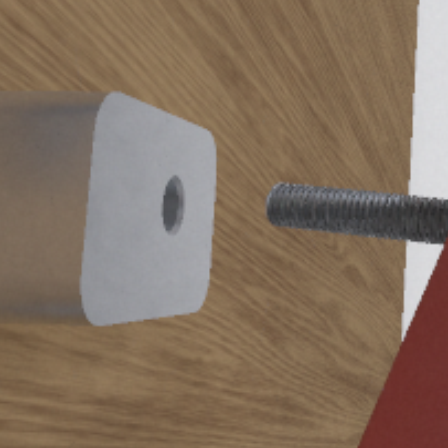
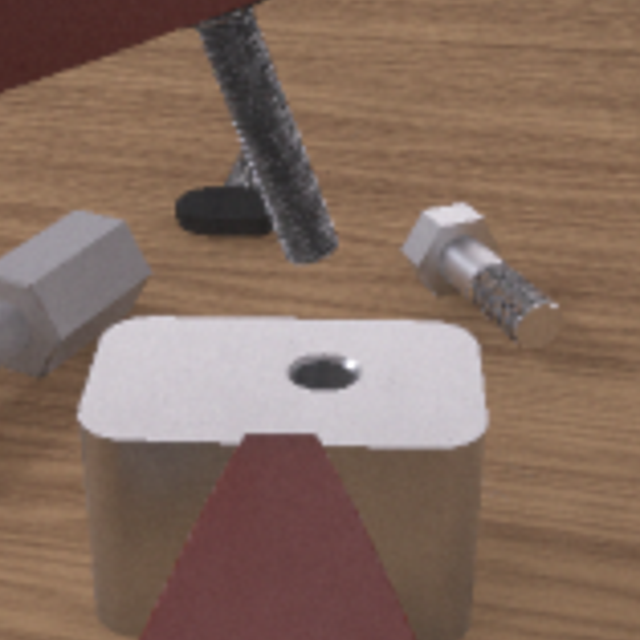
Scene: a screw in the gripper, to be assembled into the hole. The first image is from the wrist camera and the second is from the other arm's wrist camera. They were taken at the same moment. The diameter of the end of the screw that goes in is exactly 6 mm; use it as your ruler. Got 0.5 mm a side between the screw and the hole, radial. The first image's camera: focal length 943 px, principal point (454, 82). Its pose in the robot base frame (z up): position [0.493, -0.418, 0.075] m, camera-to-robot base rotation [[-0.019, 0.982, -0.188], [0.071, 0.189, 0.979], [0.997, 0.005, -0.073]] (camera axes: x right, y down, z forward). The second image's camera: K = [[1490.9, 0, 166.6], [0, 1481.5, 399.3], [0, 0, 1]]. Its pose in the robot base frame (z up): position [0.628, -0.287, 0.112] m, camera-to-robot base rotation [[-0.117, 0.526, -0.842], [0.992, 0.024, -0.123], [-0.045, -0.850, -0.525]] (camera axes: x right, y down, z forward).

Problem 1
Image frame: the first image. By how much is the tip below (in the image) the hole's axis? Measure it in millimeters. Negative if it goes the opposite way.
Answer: -0.4

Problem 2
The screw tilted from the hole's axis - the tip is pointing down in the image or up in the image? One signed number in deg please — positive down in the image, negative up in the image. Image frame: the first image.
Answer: -4

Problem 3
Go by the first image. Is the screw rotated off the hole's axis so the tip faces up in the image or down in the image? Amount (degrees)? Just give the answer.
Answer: 4° up

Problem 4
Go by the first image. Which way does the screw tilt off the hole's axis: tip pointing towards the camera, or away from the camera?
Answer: Away

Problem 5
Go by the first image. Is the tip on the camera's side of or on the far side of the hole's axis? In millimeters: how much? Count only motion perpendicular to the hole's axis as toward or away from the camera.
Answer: 1.3 mm to the camera's side

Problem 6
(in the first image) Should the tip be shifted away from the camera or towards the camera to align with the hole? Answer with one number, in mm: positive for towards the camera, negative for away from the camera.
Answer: -1.3
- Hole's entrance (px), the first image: (173, 205)
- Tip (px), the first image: (277, 204)
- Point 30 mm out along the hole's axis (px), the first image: (389, 208)
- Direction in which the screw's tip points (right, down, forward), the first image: [-0.92, -0.04, 0.39]
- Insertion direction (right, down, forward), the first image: [-1.00, 0.00, 0.07]
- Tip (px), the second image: (313, 250)
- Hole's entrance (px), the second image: (323, 371)
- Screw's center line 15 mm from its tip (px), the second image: (266, 129)
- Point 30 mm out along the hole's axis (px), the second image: (327, 115)
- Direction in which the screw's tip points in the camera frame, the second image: [0.36, 0.76, 0.54]
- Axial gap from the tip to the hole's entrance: 14.8 mm
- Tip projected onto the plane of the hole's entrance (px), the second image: (312, 370)
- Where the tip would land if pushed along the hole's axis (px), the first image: (170, 202)
